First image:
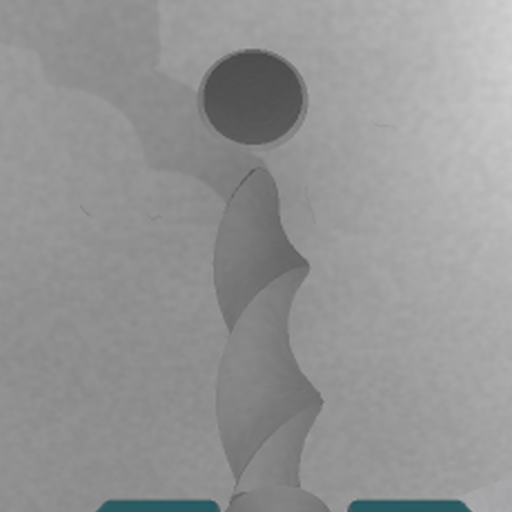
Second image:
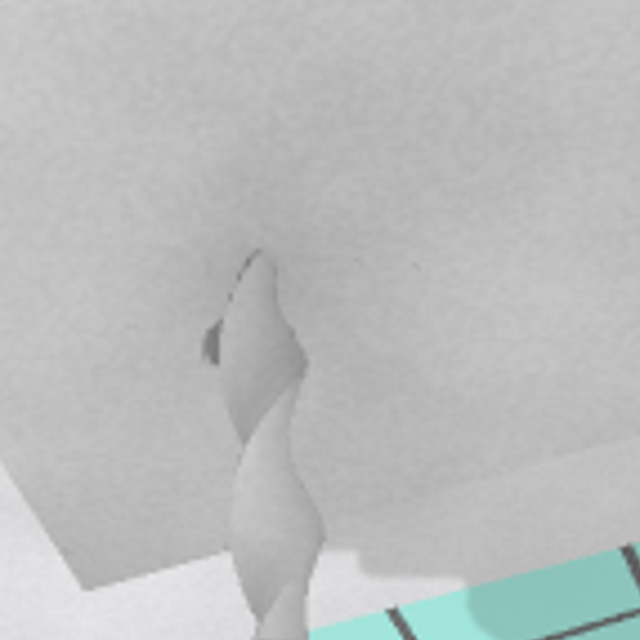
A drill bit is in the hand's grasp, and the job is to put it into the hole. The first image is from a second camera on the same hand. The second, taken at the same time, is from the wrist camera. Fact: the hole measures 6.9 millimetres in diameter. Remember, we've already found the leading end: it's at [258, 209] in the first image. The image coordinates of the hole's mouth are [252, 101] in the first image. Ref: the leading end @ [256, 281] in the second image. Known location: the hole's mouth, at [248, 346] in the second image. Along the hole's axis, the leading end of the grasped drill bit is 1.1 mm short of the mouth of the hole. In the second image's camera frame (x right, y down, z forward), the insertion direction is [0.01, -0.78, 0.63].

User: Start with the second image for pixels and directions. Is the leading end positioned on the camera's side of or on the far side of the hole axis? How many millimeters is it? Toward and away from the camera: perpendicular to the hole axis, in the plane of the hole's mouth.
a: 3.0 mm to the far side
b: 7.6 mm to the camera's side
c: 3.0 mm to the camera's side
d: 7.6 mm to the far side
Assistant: b
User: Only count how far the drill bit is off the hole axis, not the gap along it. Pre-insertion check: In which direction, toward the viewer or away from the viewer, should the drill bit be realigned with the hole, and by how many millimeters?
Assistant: Away from the viewer, 7.6 mm
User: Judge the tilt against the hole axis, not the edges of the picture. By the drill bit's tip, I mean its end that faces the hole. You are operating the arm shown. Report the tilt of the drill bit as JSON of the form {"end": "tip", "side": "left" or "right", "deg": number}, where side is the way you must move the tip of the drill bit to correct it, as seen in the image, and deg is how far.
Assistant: {"end": "tip", "side": "left", "deg": 2}
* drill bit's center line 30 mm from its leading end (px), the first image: [272, 447]
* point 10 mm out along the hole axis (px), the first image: [252, 167]
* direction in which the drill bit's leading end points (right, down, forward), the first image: [-0.04, -0.62, 0.79]
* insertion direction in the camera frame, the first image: [-0.01, -0.62, 0.79]
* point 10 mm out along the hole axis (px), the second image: [259, 434]
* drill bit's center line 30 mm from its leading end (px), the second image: [280, 574]
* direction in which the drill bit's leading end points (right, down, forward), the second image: [0.04, -0.78, 0.62]
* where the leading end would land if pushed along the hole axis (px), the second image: [255, 272]
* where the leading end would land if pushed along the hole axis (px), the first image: [258, 202]
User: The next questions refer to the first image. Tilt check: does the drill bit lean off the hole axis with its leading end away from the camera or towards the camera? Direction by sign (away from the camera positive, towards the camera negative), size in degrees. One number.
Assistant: 0
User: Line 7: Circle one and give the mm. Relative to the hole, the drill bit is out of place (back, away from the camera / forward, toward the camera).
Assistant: Back, away from the camera, 7.7 mm
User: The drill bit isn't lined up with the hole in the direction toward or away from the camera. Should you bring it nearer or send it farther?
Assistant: Nearer
